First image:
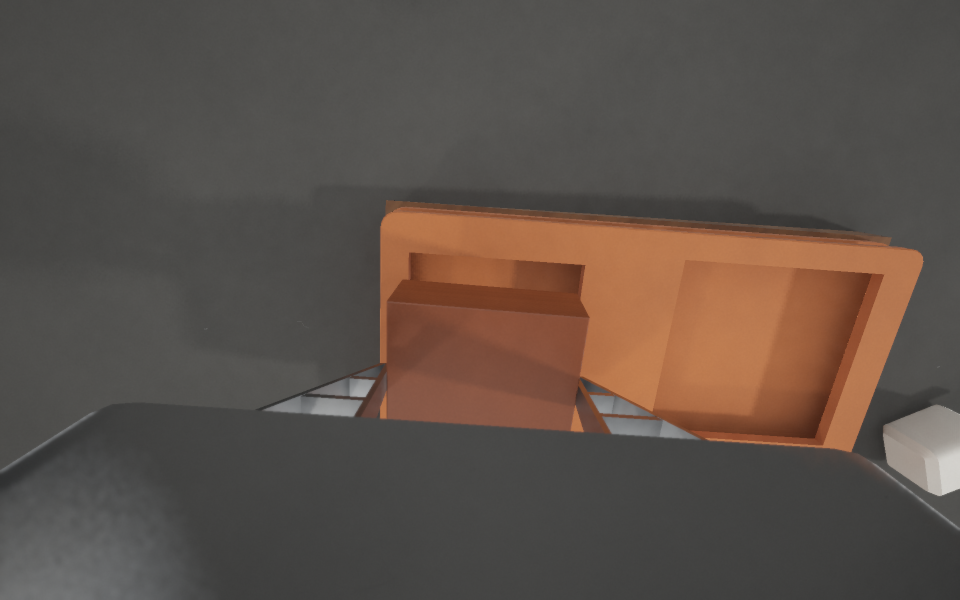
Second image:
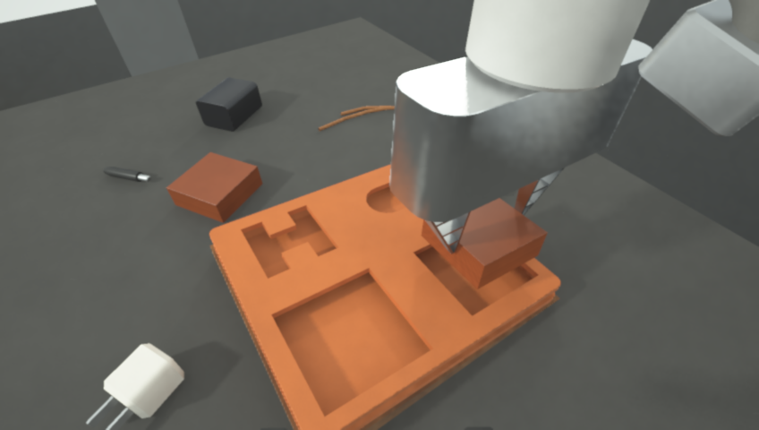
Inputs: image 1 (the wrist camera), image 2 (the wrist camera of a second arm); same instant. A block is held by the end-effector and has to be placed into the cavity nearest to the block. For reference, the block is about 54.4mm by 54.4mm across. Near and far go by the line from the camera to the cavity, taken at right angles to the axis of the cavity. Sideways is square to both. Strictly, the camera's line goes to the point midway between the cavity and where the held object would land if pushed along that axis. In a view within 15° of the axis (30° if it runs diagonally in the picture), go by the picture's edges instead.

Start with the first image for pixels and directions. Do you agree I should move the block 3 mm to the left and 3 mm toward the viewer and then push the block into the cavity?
Not yet. That move goes the wrong way. Tilt the block's tail end 2.2° to the right and 2.1° toward the viewer, pivoting on its leading end. Move the block 3 mm to the right and 3 mm toward the viewer. Then push it straight in.
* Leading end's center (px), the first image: (483, 363)
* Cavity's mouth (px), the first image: (490, 340)
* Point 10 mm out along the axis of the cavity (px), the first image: (490, 351)
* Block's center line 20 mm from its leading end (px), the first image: (480, 396)
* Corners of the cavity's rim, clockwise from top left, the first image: (408, 252), (585, 265), (562, 418), (405, 408)
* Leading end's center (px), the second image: (478, 245)
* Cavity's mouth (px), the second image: (474, 263)
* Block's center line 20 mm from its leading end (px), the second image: (484, 223)
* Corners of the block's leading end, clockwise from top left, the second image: (421, 235), (479, 210), (537, 255), (477, 289)
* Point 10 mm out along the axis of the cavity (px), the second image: (477, 253)
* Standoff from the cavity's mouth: 14 mm
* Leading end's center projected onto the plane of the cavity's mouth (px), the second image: (474, 259)
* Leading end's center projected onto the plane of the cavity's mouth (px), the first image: (483, 347)

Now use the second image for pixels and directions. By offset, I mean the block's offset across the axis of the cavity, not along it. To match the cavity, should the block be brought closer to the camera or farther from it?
Closer

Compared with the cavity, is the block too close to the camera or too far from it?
Too far
